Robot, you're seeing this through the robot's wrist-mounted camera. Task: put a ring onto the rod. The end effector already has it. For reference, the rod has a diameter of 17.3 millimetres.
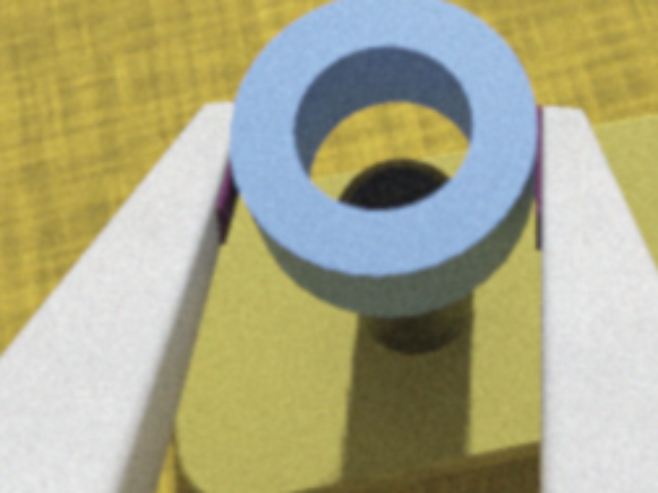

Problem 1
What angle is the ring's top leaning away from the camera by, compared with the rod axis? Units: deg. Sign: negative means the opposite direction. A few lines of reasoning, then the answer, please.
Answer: If it were straight, the ring would be seen about 22° from end-on
It's seen about 22° from end-on
Its top leans 22 - 22 = 0°
Answer: 0

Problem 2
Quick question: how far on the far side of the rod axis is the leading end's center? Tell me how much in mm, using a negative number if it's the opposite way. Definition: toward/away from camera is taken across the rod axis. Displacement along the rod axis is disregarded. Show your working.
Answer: Leading end at [394, 178], rod at [398, 215]
Gap along the axis ≈ 9.2 mm
Pushed straight on, it lands at [399, 205]
Its miss has a component of 8.8 px further from the camera
Scale that way ≈ 7.42 px/mm
Offset = 8.8 / 7.42 = 1.2 mm
Answer: 1.2

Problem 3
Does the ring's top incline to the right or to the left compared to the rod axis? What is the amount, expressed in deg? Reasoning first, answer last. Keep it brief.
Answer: Leading end at [394, 178]
10 mm back along its center line: [387, 145]
If it were straight, that would be at [387, 146]
The difference has a component of 0.1 px to the left
At about 8.71 px/mm, that's 0.1 / 8.71 = 0.0 mm
Its top leans asin(0.0 / 10) = 0° that way
Answer: 0°

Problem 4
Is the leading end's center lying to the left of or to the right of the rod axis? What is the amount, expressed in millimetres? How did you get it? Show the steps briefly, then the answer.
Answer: Leading end at [394, 178], rod at [398, 215]
Gap along the axis ≈ 9.2 mm
Pushed straight on, it lands at [399, 205]
Its miss has a component of 2.9 px to the right
Scale that way ≈ 7.93 px/mm
Offset = 2.9 / 7.93 = 0.4 mm
Answer: 0.4 mm right

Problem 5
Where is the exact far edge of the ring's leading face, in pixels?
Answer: [368, 55]

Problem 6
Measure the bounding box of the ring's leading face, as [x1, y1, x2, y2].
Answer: [252, 52, 535, 317]

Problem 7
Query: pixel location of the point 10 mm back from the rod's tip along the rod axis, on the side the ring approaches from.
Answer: [392, 185]

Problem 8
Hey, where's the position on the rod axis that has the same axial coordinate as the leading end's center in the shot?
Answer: [393, 188]

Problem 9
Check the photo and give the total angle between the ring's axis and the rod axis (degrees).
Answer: 0
